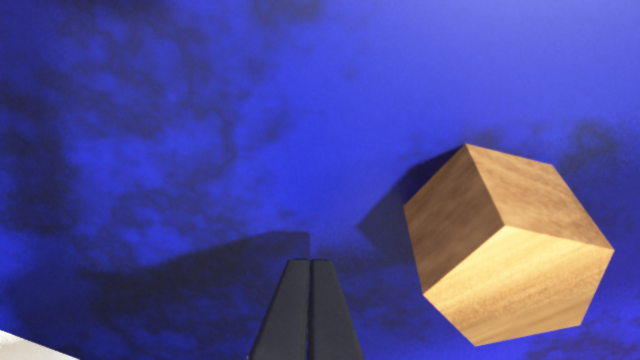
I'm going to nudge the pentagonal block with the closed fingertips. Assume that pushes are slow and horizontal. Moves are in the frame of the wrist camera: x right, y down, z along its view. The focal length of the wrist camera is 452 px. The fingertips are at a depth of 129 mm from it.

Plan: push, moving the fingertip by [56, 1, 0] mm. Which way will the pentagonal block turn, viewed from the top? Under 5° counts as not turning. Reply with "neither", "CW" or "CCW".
CCW
